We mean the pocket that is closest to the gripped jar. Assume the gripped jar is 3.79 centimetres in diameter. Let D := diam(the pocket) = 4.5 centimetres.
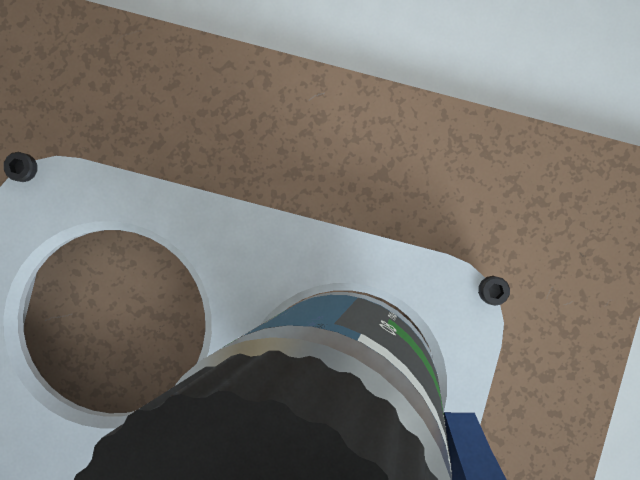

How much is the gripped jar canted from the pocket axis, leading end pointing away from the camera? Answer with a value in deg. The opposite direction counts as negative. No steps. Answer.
2

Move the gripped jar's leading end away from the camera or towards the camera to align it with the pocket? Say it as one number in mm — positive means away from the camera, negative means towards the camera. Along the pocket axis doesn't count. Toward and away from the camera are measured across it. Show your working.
Leading end at (345, 380), pocket at (343, 386)
Gap along the axis ≈ 10.5 mm
Pushed straight in, it lands at (342, 364)
Its miss has a component of 21.9 px towards the camera
Scale that way ≈ 4.22 px/mm
Offset = 21.9 / 4.22 = 5.2 mm
So: 5.2

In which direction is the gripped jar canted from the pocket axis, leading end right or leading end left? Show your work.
Leading end at (345, 380)
30 mm back along its center line: (307, 456)
If it were straight, that would be at (358, 460)
The difference has a component of 50.3 px left
At about 7.27 px/mm, that's 50.3 / 7.27 = 6.9 mm
Its tail end leans asin(6.9 / 30) = 13° that way, so its leading end points right
So: right
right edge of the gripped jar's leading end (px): (427, 374)
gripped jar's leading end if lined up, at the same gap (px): (346, 405)
